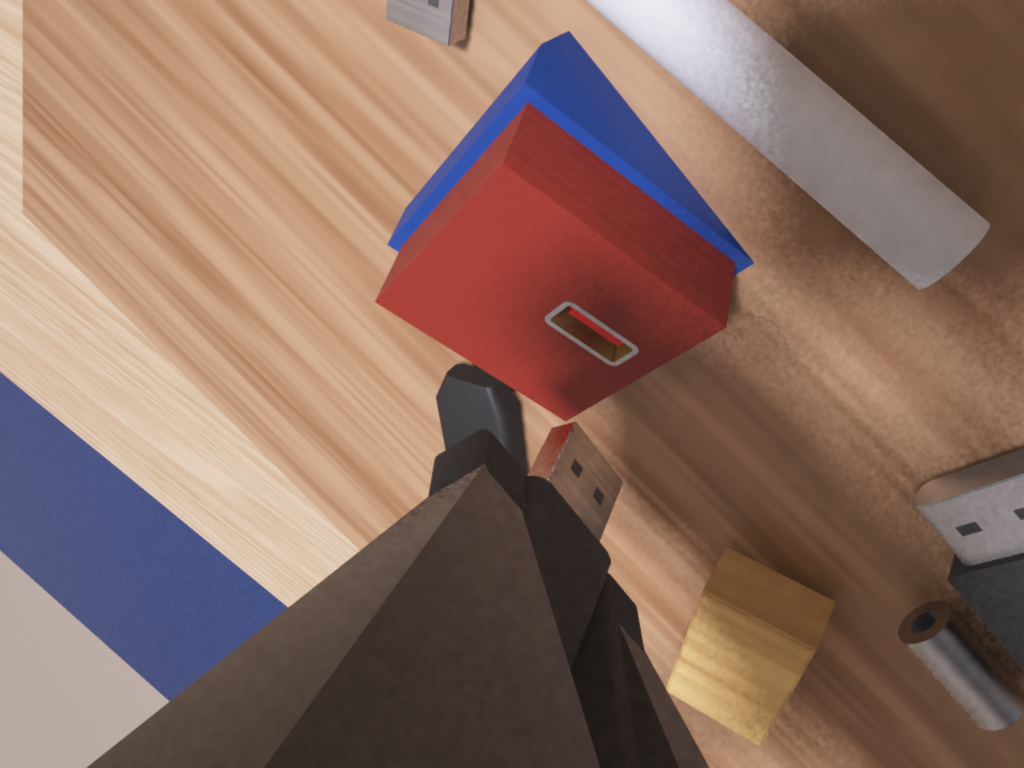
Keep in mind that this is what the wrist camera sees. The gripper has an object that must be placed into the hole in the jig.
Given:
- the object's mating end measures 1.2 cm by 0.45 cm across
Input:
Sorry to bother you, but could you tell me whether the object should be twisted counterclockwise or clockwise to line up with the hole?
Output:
Counterclockwise
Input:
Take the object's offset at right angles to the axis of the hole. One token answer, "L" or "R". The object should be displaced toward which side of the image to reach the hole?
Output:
L
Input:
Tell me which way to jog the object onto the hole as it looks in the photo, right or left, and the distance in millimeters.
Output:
Left, 4 millimeters
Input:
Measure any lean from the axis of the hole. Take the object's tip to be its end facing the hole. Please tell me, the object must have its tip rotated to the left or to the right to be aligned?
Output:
To the left.
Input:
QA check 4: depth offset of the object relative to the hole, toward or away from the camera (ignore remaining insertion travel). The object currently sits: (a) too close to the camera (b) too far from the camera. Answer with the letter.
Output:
b
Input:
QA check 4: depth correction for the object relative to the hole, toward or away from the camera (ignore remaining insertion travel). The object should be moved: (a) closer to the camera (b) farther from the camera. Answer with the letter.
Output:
a
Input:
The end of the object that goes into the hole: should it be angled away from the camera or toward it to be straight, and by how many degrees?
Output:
Toward the camera, 8°
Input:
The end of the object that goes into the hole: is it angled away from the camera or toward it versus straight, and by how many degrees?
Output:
Away from the camera, 8°
